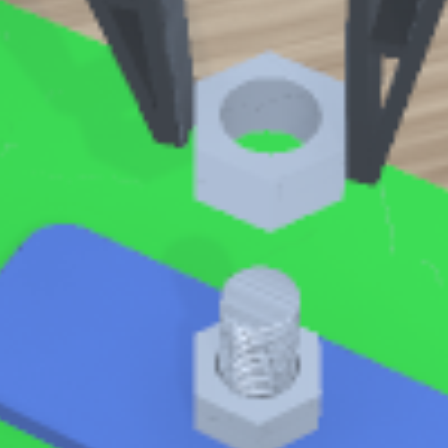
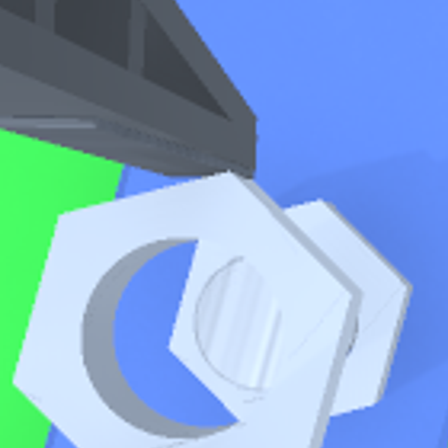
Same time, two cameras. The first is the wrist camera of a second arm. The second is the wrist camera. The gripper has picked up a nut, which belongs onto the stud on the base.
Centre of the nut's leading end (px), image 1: [267, 167]
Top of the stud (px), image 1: [260, 296]
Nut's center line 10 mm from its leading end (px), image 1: [270, 116]
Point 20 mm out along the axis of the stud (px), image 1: [265, 208]
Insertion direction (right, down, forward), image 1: [0.01, 0.55, 0.84]
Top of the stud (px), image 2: [263, 322]
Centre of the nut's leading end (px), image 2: [207, 333]
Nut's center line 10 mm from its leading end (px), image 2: [183, 338]
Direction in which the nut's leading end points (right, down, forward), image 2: [-0.05, 0.00, 1.00]
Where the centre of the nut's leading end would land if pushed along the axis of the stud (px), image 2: [261, 323]
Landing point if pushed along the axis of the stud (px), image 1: [261, 297]
